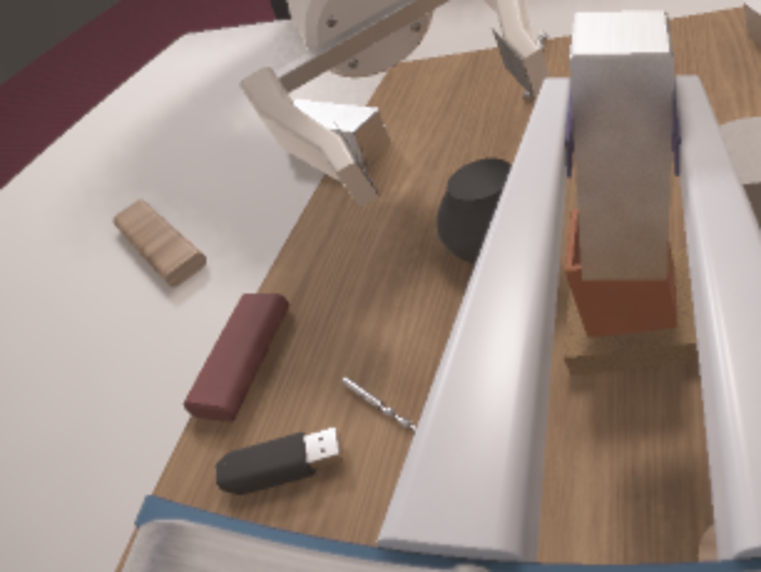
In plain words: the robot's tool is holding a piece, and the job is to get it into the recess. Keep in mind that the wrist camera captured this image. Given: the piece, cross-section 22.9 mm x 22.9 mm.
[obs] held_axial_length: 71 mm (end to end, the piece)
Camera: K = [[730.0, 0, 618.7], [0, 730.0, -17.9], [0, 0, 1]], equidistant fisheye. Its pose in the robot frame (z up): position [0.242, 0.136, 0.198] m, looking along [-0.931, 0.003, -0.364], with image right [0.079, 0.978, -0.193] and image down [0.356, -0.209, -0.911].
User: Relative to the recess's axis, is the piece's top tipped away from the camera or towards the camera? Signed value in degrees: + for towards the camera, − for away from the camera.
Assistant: 3

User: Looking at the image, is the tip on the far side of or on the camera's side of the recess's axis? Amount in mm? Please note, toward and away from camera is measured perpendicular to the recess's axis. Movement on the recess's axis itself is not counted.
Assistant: Camera's side, 25.3 mm

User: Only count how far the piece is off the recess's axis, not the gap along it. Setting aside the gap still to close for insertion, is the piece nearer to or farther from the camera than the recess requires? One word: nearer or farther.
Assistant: nearer

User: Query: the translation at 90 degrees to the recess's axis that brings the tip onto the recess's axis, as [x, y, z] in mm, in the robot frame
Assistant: [-25.0, -3.7, 0.0]

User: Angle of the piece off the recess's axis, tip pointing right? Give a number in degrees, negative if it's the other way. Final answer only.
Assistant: -10

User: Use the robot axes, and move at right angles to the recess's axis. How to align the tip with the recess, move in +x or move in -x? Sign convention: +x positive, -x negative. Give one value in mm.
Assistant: -25.0

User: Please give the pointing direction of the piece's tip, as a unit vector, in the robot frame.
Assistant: [-0.04, -0.18, -0.98]

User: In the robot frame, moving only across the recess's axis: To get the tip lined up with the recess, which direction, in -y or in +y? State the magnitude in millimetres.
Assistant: -y, 3.7 mm

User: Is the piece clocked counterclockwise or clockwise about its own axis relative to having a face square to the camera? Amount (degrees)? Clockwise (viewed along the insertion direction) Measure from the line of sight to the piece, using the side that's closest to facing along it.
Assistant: 0°
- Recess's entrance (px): (614, 233)
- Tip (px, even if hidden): (624, 253)
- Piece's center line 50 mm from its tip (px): (622, 107)
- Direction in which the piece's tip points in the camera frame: [0.01, 0.92, 0.39]
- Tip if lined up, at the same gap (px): (605, 202)
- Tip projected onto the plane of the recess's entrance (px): (632, 284)
